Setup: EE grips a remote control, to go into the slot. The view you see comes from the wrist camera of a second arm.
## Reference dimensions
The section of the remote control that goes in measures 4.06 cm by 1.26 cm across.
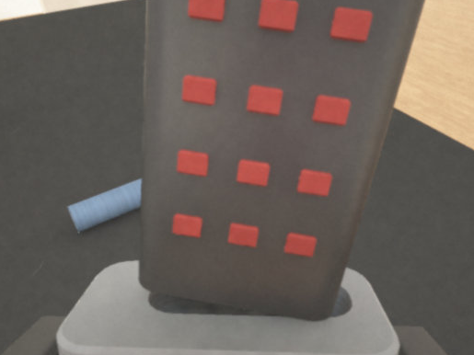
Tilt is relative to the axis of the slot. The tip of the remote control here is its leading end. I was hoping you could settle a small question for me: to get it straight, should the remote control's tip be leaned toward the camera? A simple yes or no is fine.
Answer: Yes

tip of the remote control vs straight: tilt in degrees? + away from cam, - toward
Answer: +7°

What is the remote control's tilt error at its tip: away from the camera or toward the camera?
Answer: The tip is off by 7° away from the camera.

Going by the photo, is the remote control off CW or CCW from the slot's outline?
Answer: It's off 4° CW.

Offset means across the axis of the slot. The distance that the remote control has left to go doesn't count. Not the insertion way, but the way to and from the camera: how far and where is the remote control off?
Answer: 3 mm too close to the camera

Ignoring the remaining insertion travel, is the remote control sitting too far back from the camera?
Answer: No.

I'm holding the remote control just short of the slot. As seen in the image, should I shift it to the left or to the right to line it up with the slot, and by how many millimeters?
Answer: To the right, 3 mm

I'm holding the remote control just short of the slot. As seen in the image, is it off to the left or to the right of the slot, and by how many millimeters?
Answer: To the left, 3 mm

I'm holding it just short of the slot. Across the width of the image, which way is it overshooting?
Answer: To the left.

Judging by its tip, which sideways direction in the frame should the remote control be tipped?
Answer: Right

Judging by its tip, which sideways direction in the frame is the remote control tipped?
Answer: Left

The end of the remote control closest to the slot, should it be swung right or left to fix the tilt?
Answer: It should be swung right.
